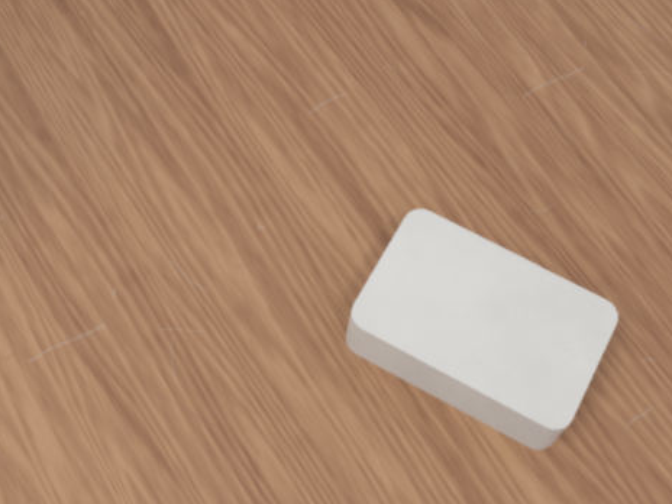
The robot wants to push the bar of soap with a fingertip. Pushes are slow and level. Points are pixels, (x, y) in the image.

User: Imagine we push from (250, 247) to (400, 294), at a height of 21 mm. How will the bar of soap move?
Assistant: It slides along with almost no turn.
